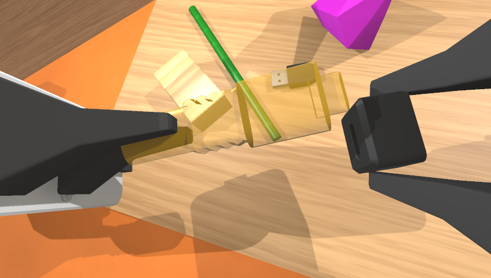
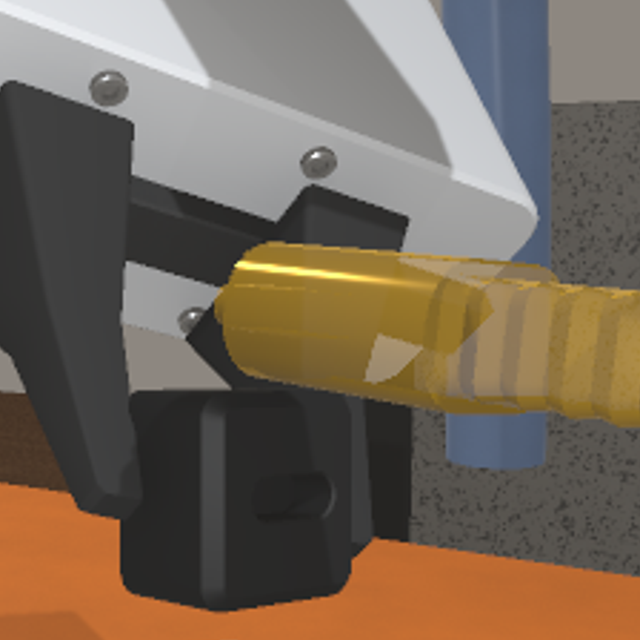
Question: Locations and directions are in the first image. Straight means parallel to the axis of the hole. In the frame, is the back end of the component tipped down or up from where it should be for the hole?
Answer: down

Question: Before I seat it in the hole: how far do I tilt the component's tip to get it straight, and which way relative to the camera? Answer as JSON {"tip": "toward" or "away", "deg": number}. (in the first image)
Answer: {"tip": "away", "deg": 7}

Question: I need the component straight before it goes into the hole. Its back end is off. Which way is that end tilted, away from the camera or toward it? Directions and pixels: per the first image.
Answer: Away from the camera.

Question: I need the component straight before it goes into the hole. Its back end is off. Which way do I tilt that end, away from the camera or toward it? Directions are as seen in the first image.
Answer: Toward the camera.

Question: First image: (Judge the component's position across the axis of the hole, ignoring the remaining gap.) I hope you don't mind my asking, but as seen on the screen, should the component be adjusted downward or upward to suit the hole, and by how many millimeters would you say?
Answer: Downward, 16.4 mm

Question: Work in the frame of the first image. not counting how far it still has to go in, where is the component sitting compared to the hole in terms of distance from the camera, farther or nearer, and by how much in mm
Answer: nearer, 17.8 mm

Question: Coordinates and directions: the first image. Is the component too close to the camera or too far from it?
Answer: Too close

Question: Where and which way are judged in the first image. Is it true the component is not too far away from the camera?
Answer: Yes
